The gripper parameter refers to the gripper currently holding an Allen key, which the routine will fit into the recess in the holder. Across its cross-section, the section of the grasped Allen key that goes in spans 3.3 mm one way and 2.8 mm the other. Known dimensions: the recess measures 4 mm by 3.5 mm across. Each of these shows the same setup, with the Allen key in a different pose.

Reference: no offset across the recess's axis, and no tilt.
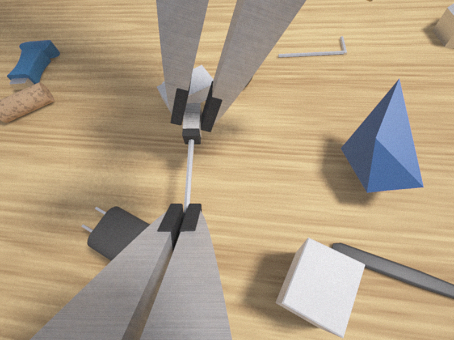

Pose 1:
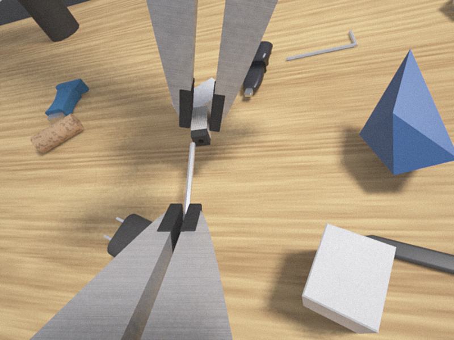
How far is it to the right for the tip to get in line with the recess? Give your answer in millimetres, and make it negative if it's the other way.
+5
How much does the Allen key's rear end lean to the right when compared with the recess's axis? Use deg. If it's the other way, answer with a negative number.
-1
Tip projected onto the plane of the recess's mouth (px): [193, 143]

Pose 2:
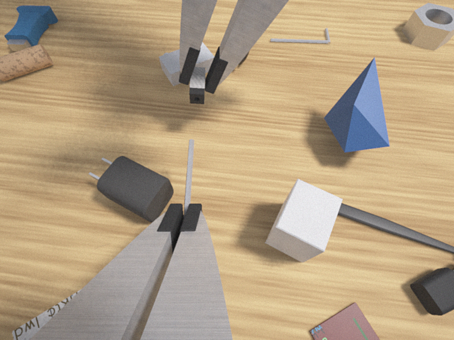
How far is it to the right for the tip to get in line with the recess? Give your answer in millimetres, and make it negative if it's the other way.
+2
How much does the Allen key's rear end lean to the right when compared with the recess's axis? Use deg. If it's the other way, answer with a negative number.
0
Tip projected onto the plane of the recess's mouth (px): [194, 95]

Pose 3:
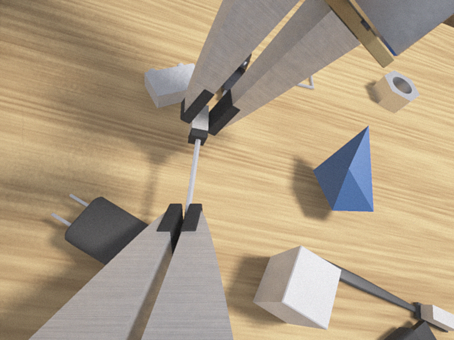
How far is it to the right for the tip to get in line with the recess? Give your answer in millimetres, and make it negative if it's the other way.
0
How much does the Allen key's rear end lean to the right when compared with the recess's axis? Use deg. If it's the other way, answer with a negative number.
-4
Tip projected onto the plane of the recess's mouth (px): [198, 139]

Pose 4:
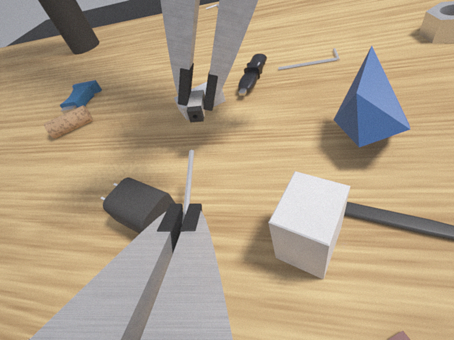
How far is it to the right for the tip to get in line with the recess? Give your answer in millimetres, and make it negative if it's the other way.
-2
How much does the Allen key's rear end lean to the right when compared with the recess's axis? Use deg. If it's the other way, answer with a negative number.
+3
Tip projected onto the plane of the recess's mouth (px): [196, 121]

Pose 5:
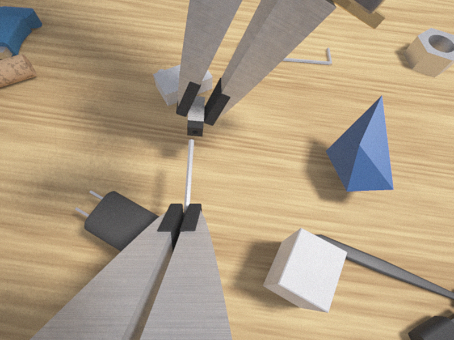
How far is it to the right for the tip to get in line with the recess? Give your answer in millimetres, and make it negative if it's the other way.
+2
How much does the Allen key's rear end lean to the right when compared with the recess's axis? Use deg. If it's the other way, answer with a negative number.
0
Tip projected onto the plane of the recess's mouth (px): [192, 128]

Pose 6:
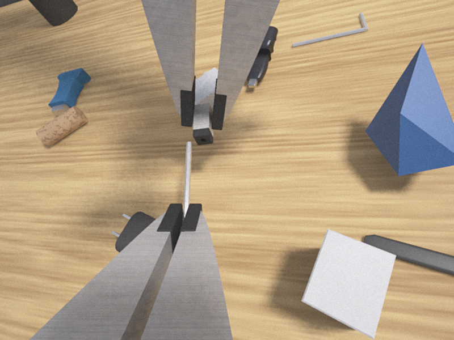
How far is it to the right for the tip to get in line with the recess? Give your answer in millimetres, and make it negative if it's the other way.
+8
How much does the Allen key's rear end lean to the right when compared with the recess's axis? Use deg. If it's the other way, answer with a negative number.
+1
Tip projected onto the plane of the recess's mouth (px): [189, 142]

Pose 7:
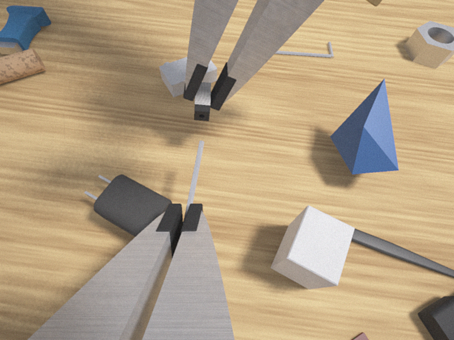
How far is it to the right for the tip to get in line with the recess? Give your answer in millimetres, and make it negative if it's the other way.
-1
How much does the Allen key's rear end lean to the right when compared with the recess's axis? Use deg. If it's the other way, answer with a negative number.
-7
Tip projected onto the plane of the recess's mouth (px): [203, 115]
